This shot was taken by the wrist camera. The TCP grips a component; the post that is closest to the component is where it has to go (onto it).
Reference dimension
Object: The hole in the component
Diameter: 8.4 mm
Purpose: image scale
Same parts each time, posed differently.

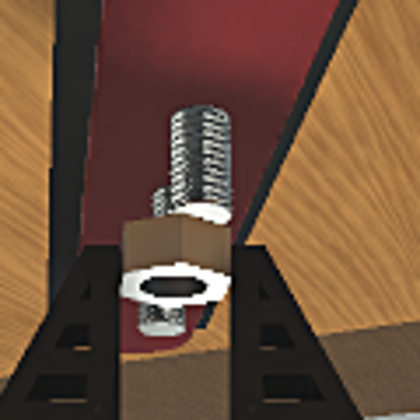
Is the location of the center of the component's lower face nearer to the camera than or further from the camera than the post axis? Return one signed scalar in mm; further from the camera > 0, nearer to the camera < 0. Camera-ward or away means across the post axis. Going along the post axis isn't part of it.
0
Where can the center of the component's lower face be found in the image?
[174, 235]
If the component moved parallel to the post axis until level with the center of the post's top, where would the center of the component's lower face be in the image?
[174, 216]
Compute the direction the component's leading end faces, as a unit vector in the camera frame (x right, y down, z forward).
[0.00, -0.93, 0.37]

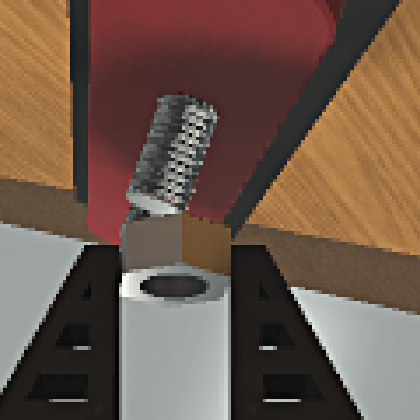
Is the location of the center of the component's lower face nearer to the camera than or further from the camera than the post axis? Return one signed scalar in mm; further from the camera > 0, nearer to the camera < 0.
0
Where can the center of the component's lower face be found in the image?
[174, 235]
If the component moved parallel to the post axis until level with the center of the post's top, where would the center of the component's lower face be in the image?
[181, 215]
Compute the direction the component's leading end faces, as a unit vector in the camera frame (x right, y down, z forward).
[0.00, -0.93, 0.37]

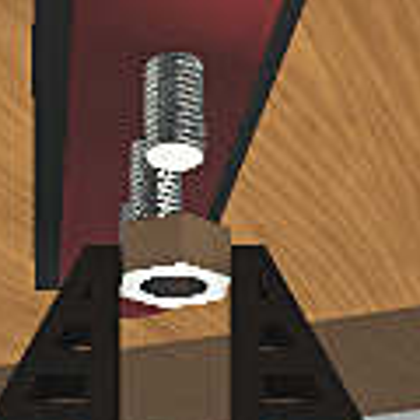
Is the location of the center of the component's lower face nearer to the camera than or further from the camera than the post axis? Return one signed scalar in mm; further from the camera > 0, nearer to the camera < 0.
0
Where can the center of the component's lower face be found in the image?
[174, 235]
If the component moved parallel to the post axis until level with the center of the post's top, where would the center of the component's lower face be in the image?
[174, 157]
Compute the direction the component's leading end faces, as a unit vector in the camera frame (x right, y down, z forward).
[0.00, -0.93, 0.37]

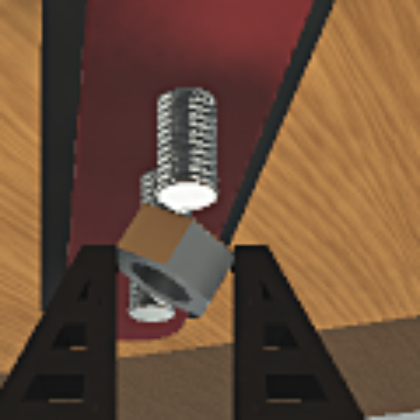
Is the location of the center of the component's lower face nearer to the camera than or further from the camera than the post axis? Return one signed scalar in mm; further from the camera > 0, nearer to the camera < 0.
0
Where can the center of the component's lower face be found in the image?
[187, 237]
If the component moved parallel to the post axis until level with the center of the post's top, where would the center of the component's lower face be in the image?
[187, 196]
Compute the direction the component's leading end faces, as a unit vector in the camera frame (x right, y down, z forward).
[0.50, -0.82, 0.29]

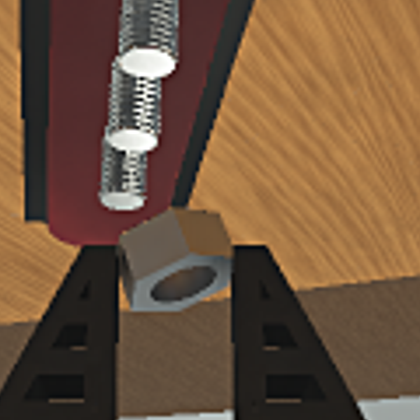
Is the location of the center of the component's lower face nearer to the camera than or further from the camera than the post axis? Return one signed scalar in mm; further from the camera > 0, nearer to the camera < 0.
+1
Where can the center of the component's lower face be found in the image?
[166, 237]
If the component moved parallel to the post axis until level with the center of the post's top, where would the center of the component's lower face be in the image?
[172, 69]
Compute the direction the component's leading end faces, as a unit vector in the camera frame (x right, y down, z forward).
[-0.32, -0.85, 0.43]

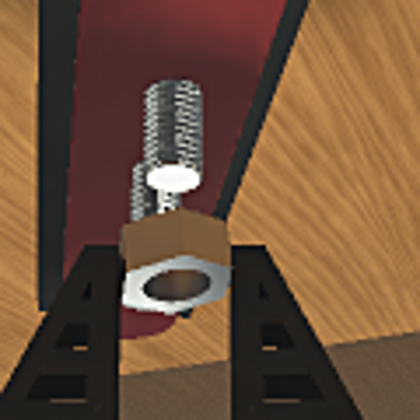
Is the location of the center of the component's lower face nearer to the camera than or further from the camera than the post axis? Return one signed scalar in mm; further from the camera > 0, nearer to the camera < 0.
-6
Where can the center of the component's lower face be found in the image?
[171, 237]
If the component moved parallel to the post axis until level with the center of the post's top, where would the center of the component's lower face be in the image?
[171, 154]
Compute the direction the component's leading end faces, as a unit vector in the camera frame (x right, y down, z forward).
[-0.11, -0.87, 0.47]

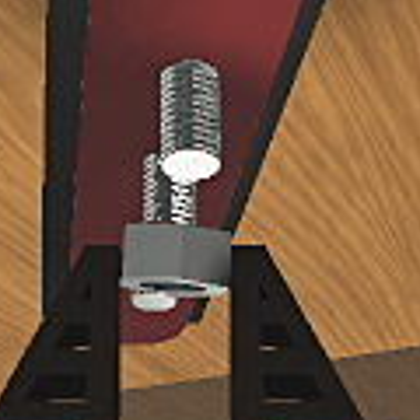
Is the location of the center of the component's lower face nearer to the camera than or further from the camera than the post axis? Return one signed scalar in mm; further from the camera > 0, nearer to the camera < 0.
+1
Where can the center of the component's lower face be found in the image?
[176, 232]
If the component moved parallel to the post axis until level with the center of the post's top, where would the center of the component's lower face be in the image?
[176, 168]
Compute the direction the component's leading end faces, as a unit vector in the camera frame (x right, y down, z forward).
[0.08, -0.99, 0.15]

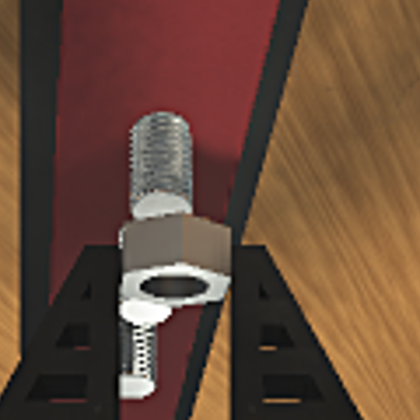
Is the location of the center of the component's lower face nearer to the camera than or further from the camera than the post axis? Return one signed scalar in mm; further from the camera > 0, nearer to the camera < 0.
+1
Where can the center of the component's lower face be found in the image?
[174, 235]
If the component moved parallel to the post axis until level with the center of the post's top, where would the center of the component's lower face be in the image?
[174, 215]
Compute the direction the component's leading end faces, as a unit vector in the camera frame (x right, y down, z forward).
[0.00, -0.93, 0.37]
